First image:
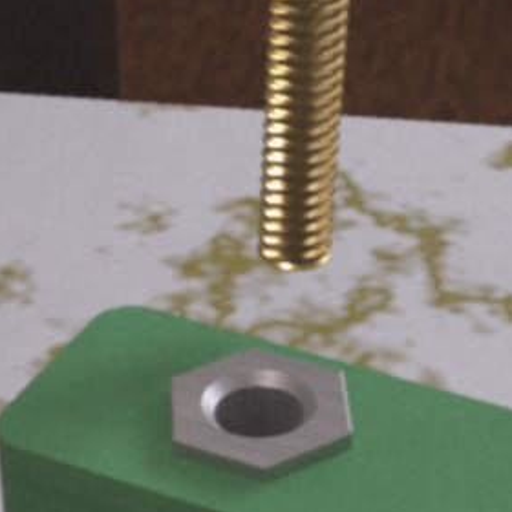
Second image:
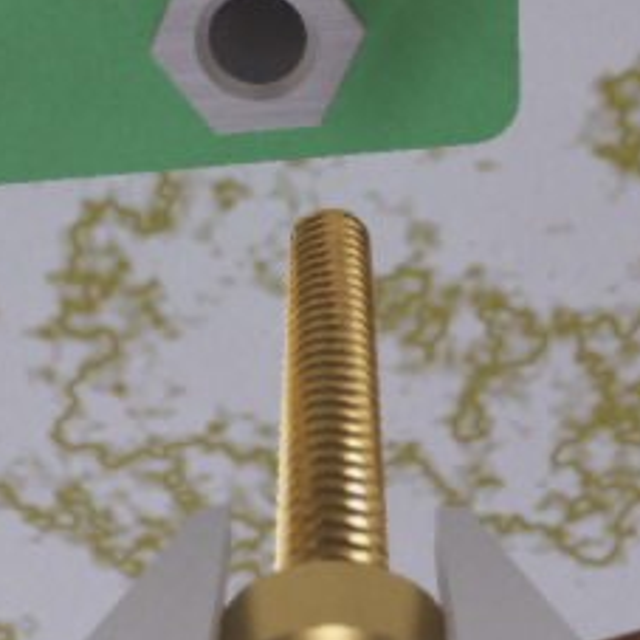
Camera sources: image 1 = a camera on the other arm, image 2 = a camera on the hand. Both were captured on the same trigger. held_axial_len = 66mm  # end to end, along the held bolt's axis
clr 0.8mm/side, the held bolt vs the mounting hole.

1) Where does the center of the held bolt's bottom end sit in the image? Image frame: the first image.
[293, 255]
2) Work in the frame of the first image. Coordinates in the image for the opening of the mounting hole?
[258, 403]
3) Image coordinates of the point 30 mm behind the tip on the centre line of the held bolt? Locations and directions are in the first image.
[306, 40]
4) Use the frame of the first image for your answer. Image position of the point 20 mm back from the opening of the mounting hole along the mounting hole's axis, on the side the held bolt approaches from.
[259, 268]
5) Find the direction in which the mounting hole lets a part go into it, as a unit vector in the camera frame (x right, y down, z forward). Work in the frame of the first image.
[0.04, 0.77, 0.64]
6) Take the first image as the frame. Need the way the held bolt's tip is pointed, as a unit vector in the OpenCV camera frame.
[-0.01, 0.81, 0.58]
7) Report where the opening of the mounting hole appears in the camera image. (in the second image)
[257, 42]
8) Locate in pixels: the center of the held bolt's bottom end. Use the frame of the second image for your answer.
[330, 240]
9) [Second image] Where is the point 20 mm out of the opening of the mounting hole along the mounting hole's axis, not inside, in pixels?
[247, 110]
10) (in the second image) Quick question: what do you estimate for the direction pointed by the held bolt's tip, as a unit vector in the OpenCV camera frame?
[0.00, -0.57, 0.82]
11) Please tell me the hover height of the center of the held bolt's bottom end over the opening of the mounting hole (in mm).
7.0 mm
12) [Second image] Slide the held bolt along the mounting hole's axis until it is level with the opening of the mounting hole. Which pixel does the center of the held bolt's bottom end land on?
[330, 213]
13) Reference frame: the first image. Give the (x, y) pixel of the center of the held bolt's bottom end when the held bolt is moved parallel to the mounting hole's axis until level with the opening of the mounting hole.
[293, 299]
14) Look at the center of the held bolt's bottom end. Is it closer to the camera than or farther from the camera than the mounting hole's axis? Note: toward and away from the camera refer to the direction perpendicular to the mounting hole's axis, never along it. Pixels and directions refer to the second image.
Farther
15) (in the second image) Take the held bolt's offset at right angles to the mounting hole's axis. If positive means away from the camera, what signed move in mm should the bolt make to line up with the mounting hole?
-21.7 mm
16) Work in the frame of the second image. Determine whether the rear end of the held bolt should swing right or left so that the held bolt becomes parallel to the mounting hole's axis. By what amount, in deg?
0°
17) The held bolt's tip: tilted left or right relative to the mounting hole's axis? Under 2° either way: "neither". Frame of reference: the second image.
neither
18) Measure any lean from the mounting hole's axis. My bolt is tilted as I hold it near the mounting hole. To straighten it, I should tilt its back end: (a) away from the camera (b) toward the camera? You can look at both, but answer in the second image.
b
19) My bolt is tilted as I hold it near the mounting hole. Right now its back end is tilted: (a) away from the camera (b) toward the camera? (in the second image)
a
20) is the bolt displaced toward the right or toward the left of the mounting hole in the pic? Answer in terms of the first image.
toward the right
